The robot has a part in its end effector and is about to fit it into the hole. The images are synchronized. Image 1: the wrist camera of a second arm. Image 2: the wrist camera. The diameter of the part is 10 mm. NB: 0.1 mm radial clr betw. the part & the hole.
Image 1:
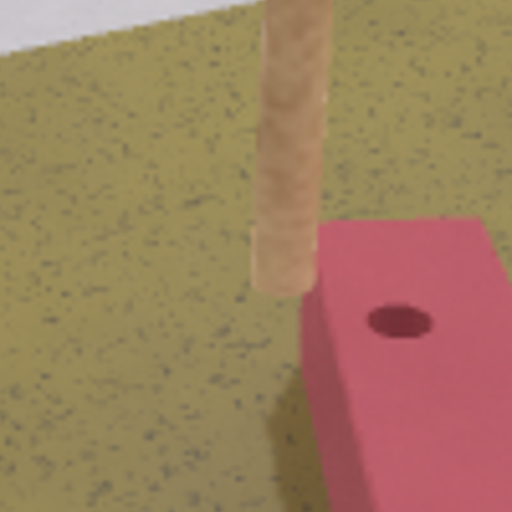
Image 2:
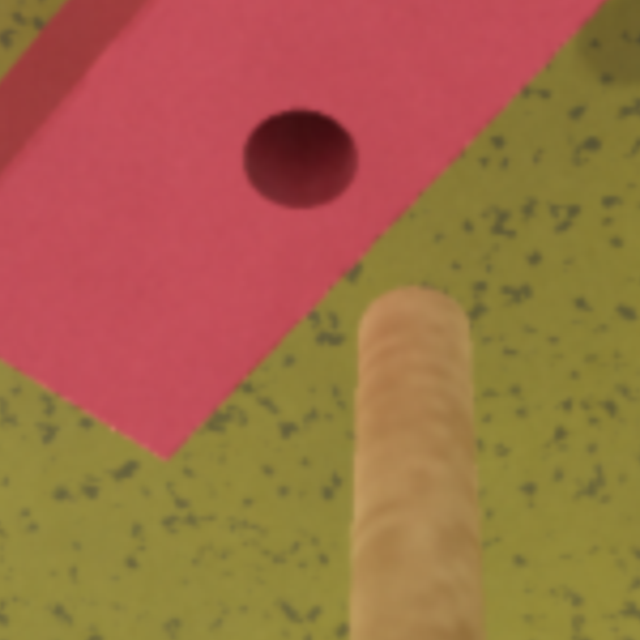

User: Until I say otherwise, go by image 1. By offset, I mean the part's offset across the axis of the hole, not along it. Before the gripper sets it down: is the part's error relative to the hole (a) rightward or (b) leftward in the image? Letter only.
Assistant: b
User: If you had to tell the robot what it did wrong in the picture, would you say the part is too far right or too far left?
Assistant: I'd say it's too far left.
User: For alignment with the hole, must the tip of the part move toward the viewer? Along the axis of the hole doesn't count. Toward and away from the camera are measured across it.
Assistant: Yes
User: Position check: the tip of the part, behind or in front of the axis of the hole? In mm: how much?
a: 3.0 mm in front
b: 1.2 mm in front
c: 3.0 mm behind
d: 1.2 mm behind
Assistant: c
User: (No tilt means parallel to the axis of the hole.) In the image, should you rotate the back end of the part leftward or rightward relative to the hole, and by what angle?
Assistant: Leftward, 2°
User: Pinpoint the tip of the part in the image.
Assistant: (281, 280)
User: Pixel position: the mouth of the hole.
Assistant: (399, 321)
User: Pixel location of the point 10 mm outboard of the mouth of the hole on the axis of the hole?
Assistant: (402, 264)
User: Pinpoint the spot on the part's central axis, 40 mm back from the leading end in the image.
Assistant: (295, 43)
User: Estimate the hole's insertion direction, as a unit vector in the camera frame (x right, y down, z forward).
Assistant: [0.06, 0.89, 0.45]
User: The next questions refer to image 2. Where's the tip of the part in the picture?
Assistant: (414, 333)
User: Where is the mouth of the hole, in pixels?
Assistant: (300, 159)
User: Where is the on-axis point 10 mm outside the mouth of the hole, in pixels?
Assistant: (297, 220)
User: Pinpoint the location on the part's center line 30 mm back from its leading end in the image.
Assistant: (416, 548)
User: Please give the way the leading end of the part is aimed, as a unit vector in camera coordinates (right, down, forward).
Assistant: [-0.01, -0.45, 0.89]
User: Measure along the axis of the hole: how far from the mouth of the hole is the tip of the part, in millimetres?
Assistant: 4.5 mm
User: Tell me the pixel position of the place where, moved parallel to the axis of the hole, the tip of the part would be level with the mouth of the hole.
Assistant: (413, 305)
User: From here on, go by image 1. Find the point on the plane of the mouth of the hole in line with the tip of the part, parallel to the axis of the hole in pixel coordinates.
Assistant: (281, 306)
